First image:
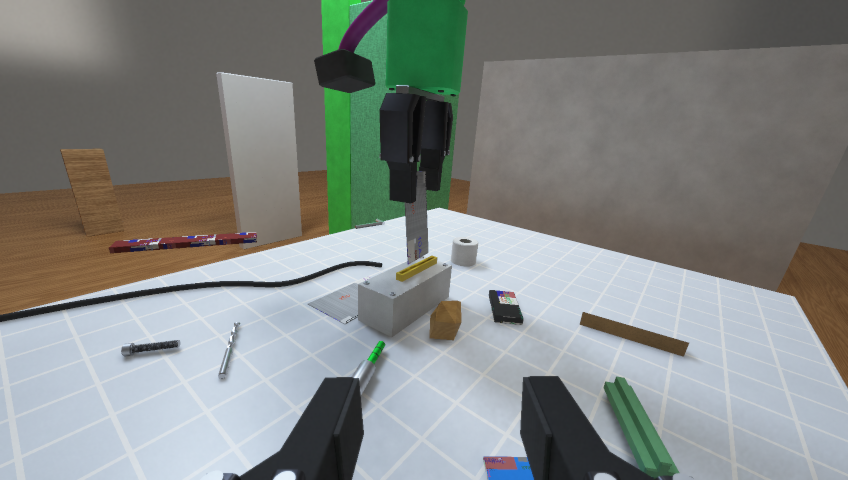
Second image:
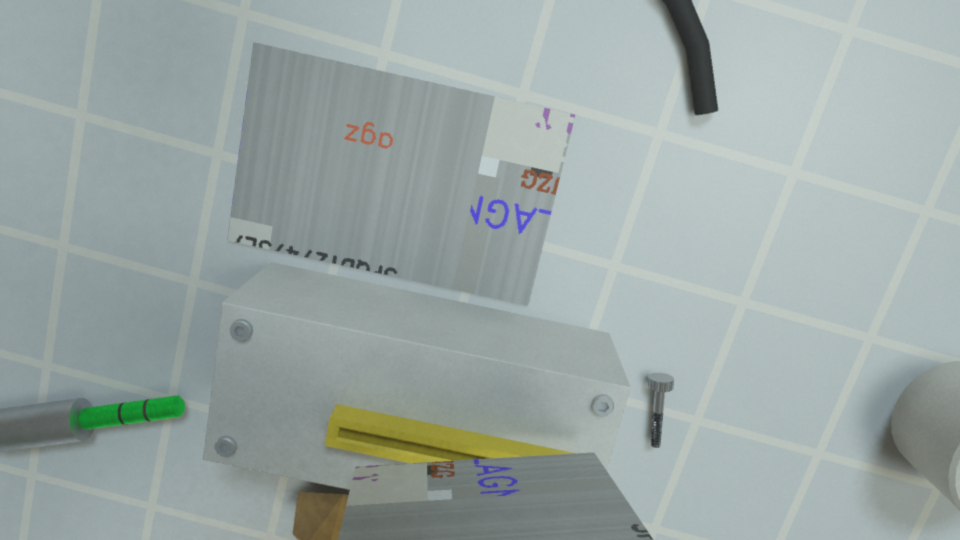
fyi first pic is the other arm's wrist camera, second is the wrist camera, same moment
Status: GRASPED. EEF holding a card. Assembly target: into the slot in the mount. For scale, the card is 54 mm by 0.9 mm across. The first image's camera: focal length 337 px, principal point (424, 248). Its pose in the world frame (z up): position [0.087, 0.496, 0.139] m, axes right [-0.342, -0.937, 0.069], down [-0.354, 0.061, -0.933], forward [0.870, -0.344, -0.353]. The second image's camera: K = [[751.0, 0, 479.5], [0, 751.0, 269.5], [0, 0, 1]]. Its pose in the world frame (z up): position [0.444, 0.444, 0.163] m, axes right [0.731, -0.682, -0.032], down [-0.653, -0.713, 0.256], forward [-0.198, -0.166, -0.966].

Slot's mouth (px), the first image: (418, 264)
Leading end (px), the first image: (418, 258)
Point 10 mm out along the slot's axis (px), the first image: (418, 255)
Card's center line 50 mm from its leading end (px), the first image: (416, 208)
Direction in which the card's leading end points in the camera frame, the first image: [0.04, 0.98, 0.19]
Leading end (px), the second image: (476, 460)
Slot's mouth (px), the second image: (455, 457)
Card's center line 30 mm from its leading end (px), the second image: (488, 517)
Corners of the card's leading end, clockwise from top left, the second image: (361, 465), (588, 452), (588, 456), (362, 469)
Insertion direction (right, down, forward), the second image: [0.03, -0.26, 0.97]
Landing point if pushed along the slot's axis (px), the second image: (477, 451)
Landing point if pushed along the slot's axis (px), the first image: (418, 262)
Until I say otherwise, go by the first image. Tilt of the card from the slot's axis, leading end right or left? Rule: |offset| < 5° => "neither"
Right
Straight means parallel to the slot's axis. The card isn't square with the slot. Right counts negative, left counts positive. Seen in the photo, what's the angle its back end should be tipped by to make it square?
-6°
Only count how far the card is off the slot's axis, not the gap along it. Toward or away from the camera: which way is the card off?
Away from the camera
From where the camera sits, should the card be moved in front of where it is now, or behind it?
in front
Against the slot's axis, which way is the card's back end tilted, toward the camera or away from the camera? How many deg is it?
Away, 9°
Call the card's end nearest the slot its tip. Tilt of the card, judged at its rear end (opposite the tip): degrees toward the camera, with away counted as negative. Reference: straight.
-9°
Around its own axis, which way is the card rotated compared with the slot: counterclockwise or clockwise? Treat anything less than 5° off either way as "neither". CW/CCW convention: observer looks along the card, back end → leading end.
Counterclockwise
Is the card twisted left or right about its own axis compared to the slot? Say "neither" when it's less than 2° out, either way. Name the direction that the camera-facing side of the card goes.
Right
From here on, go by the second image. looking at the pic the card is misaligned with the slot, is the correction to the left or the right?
to the left
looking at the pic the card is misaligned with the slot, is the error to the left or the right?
to the right
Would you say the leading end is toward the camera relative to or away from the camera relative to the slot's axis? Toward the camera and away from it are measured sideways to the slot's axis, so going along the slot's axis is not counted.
Toward
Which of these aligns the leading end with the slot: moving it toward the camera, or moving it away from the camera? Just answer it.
Away
